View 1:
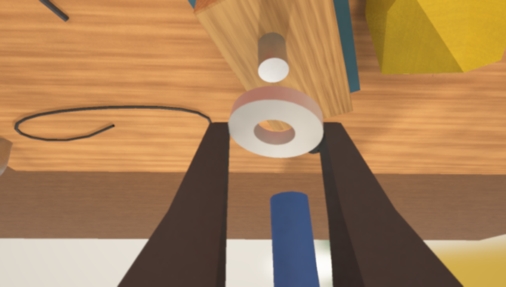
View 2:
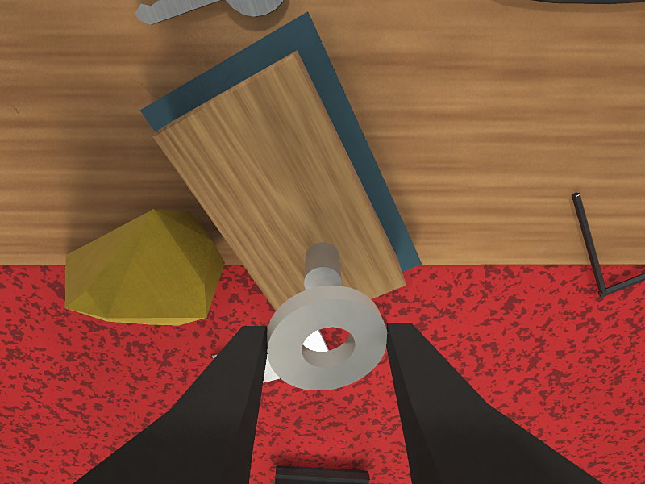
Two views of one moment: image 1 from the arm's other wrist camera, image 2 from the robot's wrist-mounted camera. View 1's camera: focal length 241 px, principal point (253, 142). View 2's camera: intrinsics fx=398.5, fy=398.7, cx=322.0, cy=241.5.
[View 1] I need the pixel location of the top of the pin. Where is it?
(273, 70)
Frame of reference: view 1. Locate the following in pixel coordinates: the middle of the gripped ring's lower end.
(275, 119)
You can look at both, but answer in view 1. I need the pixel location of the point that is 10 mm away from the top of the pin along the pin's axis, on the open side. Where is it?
(274, 89)
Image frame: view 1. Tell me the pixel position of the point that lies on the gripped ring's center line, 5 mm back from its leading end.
(274, 131)
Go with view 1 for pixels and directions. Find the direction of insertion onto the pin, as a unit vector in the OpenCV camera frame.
[-0.01, -0.84, 0.54]
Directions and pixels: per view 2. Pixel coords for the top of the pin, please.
(322, 283)
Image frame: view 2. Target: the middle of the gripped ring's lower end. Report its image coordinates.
(325, 332)
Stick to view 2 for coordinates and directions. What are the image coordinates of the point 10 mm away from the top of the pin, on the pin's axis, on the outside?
(323, 302)
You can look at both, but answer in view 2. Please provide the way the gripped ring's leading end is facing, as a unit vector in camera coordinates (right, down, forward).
[-0.15, -0.49, 0.86]
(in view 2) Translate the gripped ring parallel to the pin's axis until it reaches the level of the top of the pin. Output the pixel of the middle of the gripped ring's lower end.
(324, 281)
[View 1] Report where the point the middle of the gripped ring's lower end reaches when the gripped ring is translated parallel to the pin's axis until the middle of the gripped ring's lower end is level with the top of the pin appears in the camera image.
(272, 71)
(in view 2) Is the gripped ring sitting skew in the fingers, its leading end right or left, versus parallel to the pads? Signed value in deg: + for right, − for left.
-8
